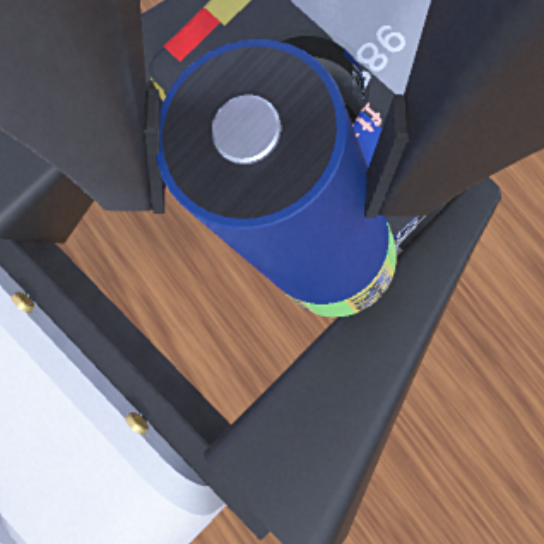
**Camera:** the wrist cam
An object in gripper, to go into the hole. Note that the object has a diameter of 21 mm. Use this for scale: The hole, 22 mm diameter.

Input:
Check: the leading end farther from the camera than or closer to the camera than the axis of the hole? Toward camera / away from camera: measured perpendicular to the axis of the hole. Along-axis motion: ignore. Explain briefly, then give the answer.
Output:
Leading end at [335, 257], hole at [304, 89]
Gap along the axis ≈ 3.4 mm
Pushed straight in, it lands at [335, 261]
Its miss has a component of 174.0 px closer to the camera
Scale that way ≈ 5.31 px/mm
Offset = 174.0 / 5.31 = 32.8 mm
Answer: closer
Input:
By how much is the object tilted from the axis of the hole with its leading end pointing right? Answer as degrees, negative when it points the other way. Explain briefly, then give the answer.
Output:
Leading end at [335, 257]
50 mm back along its center line: [282, 181]
If it were straight, that would be at [332, 177]
The difference has a component of 49.6 px left
At about 8.03 px/mm, that's 49.6 / 8.03 = 6.2 mm
Its rear end leans asin(6.2 / 50) = 7° that way, so its leading end points right
Answer: +7
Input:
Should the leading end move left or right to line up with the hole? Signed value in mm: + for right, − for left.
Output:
-2.9
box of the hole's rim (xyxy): [245, 34, 364, 146]
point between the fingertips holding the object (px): [264, 198]
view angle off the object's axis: 13 deg
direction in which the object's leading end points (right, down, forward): [0.24, 0.16, 0.96]
